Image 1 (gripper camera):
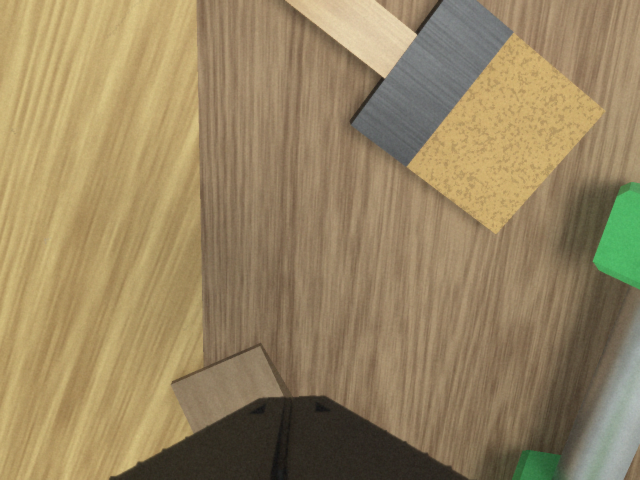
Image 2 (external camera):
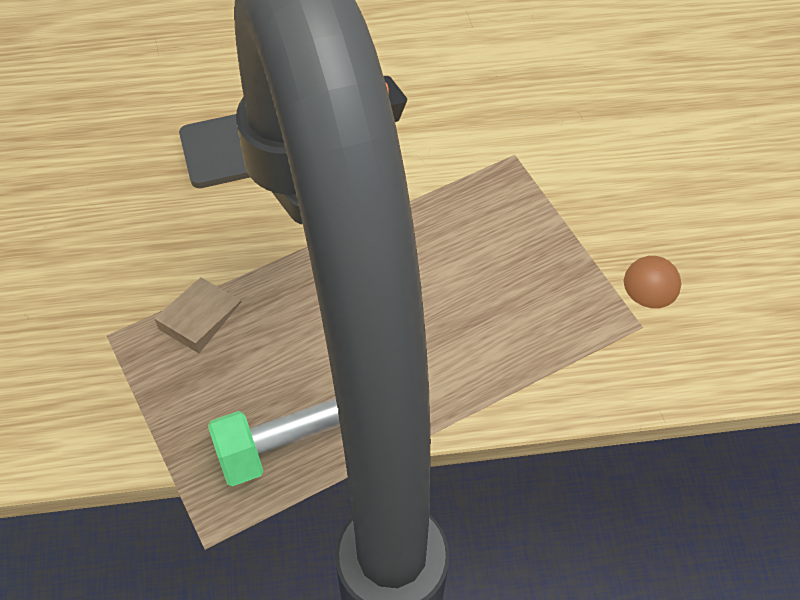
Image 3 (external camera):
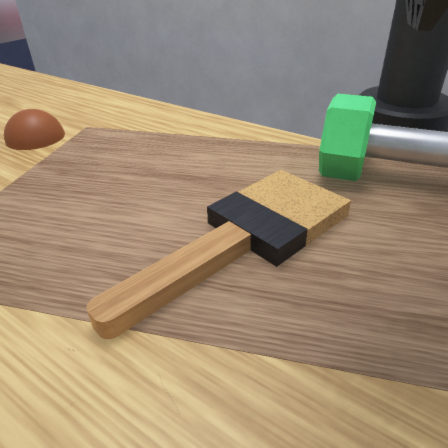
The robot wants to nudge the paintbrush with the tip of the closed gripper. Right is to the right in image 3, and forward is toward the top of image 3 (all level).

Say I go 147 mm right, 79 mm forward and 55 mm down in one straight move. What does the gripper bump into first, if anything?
Nothing
